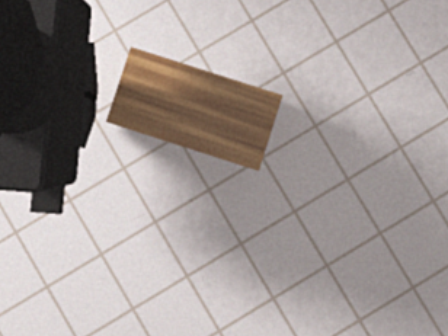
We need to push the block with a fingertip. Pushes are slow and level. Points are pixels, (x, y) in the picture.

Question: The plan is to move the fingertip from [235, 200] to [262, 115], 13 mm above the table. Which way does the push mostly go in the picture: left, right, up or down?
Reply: up

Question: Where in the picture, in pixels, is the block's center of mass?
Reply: [196, 110]

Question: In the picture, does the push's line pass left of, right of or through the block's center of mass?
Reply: Right of it

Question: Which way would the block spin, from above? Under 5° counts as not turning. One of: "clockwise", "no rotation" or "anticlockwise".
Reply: anticlockwise
